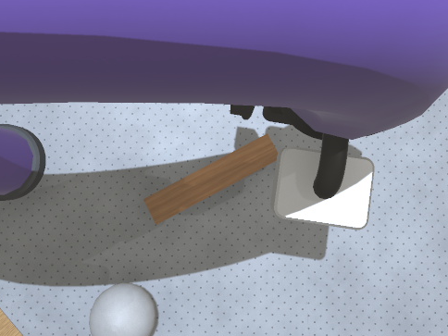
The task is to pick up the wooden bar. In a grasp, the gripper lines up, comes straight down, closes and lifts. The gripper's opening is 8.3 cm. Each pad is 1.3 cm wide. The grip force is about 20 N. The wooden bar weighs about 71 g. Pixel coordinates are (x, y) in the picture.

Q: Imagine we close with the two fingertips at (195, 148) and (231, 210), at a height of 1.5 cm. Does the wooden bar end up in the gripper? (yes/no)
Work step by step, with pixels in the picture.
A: Way in: clear.
The fingers overlap it by 0.7 cm from their tips.
Width at the pads: 3.2 cm
Once gripped, the pads press on it head-on.
Weight: about 71 g
Center of mass: (212, 178), 0.1 cm horizontally from the middle of where it's gripped
The pads can hold that.
Answer: yes
